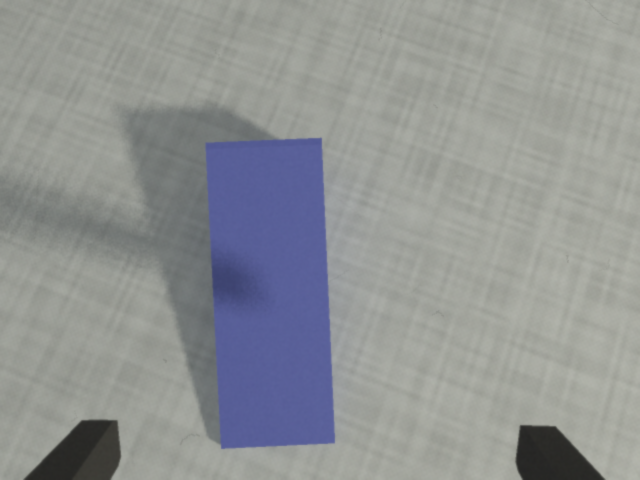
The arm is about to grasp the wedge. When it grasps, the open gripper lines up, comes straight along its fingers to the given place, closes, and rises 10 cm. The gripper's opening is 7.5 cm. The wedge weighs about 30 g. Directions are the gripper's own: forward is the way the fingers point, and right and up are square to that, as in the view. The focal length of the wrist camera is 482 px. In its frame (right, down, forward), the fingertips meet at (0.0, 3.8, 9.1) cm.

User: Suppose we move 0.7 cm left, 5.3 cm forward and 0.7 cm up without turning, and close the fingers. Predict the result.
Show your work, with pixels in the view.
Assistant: Open fingertips: (167, 299) and (424, 302)
Their height above the table: 0.6 cm
Way in: clear.
The fingers overlap it by 0.8 cm from their tips.
Width at the pads: 3.3 cm
Once gripped, the pads press on it about 5° from head-on.
Weight: about 30 g
Center of mass: (271, 259)
The pads can hold that.
Answer: It's held firmly, and lifts cleanly.
